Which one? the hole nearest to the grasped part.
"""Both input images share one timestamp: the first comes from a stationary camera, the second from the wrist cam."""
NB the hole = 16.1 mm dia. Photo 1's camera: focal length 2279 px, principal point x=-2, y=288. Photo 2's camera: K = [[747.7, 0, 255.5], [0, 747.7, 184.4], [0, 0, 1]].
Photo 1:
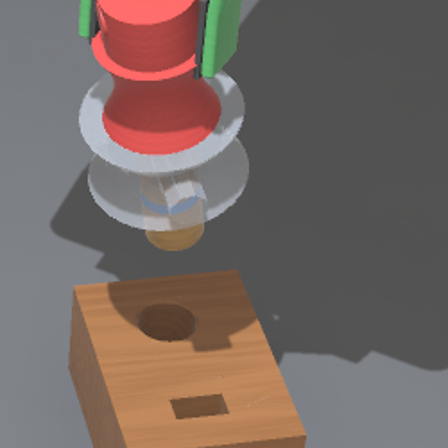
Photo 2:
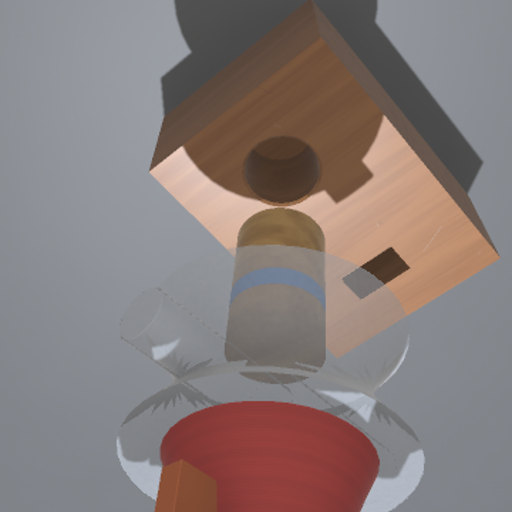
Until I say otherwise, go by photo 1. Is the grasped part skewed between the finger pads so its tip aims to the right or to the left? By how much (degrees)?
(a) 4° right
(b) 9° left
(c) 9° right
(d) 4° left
a
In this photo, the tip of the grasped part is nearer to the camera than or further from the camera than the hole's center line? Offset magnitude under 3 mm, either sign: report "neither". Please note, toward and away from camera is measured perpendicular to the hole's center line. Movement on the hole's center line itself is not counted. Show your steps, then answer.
Photo 1: tip at x=174, y=229, hole at x=167, y=320
Photo 2: tip at x=281, y=238, hole at x=282, y=172
Let g be the gap along the axis, d the offset away from photo 1's camera, and s the offset to the right in photo 1
s ≈ -0.3 mm
In photo 1 it looks 23.9 mm out along the axis: 0.76 g + 0.65 d = 23.9
In photo 2 it looks 11.8 mm out along the axis: 0.46 g - 0.85 d - 0.27 s = 11.8
Solving: g = 29.6 mm, d = 2.2 mm
Final answer: neither
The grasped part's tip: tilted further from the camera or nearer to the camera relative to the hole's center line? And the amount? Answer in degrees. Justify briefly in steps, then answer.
If it were straight, the grasped part would be seen about 52° from end-on
It's seen about 43° from end-on
Its back end leans 52 - 43 = 9° nearer to the camera, so its tip points further from the camera
Final answer: further, 9°
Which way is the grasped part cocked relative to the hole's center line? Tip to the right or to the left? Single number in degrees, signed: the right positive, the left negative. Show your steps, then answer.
Tip at x=174, y=229
50 mm back along its center line: x=159, y=93
If it were straight, that would be at x=189, y=72
The difference has a component of 28.4 px to the left
At about 4.05 px/mm, that's 28.4 / 4.05 = 7.0 mm
Its back end leans asin(7.0 / 50) = 8° that way, so its tip points to the right
Final answer: +8
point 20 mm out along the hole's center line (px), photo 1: x=172, y=263
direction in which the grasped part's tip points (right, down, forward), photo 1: [0.13, 0.65, 0.74]
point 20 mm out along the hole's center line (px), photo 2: x=285, y=219
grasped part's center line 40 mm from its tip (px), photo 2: x=270, y=441
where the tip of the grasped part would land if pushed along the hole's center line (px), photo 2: x=277, y=164
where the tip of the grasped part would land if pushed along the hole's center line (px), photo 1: x=166, y=315
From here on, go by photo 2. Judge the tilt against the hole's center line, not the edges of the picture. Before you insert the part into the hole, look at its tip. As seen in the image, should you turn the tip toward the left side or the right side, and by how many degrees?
The left side, 5 degrees
